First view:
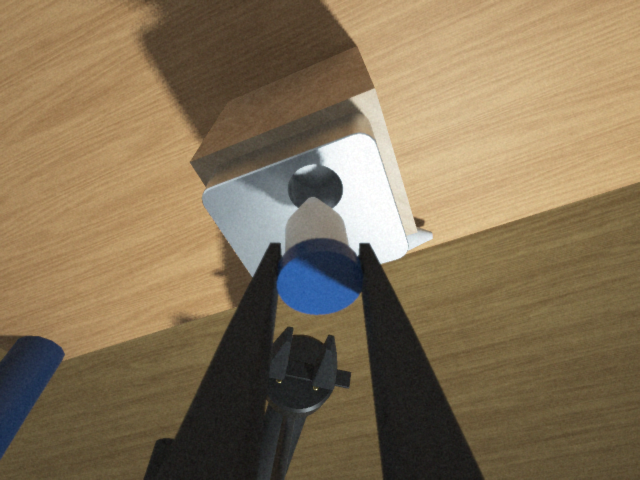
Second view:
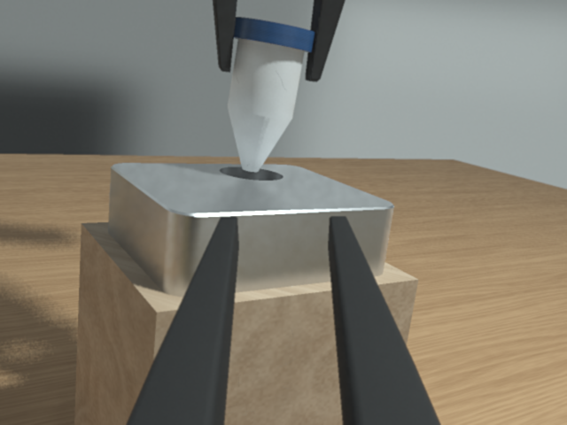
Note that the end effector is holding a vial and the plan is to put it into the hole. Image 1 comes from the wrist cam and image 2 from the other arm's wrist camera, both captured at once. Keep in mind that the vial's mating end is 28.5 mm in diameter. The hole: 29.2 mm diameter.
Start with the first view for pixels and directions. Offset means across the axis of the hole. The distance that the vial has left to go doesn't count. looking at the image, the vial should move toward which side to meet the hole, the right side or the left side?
the right side
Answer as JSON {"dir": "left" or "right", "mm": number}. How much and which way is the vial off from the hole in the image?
{"dir": "left", "mm": 1.4}
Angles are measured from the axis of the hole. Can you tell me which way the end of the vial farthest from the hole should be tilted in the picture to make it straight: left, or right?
Left
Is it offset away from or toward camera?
Away
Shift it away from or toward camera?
Toward
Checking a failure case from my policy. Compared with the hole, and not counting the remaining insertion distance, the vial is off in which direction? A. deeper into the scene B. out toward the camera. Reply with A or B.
A
